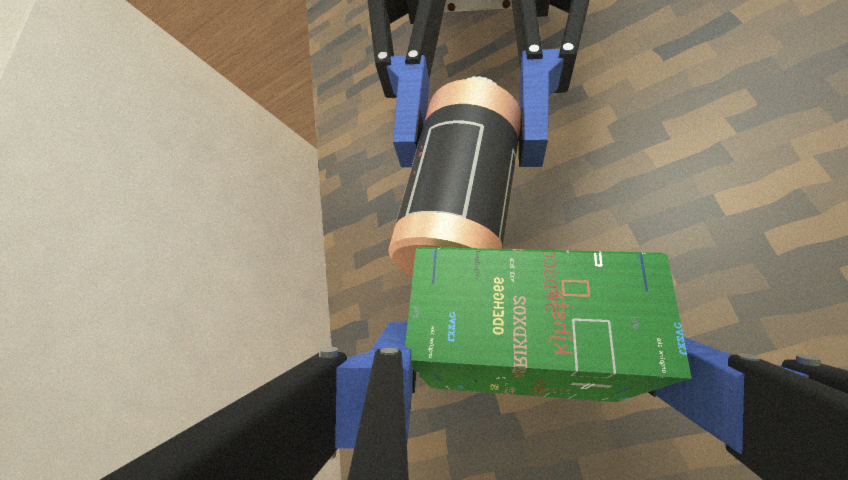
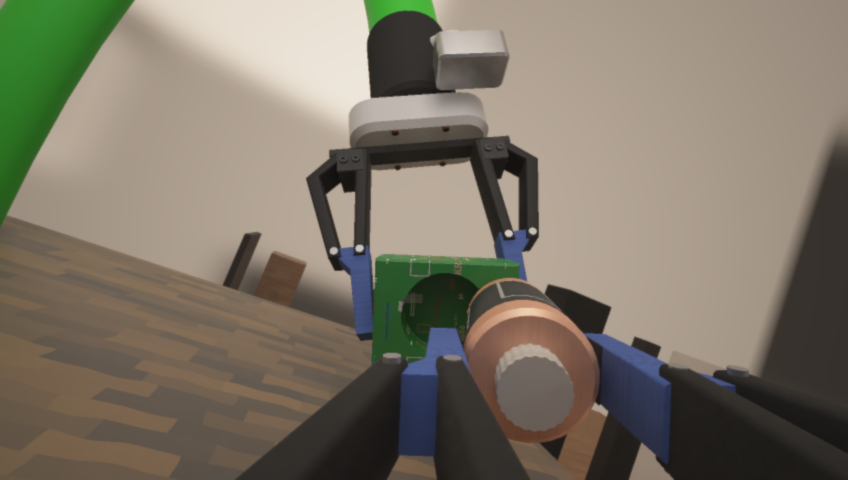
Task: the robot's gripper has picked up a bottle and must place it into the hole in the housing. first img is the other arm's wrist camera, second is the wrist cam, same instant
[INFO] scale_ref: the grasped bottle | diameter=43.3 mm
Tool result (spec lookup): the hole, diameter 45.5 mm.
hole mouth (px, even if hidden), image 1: x=528, y=281
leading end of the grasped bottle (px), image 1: x=441, y=268
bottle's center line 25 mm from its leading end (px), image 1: x=453, y=212
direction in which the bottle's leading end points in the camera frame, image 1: [-0.21, 0.88, -0.42]
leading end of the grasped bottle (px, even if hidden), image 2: x=509, y=319
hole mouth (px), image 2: x=444, y=316
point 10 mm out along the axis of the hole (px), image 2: x=445, y=321
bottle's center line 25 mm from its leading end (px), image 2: x=513, y=332
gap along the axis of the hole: 3.9 mm
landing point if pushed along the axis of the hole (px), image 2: x=507, y=318
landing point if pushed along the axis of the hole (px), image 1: x=440, y=277

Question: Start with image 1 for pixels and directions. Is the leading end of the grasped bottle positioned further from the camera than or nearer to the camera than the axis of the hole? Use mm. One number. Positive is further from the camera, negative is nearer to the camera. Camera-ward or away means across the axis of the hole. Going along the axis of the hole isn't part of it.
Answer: 0.0

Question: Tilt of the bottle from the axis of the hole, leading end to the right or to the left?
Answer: left

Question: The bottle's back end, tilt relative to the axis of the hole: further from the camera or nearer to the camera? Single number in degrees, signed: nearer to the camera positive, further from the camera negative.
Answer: 0

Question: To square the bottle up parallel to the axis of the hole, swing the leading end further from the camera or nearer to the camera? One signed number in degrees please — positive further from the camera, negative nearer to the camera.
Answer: 0

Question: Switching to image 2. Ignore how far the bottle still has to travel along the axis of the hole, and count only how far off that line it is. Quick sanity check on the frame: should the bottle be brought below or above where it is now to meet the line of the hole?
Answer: Above
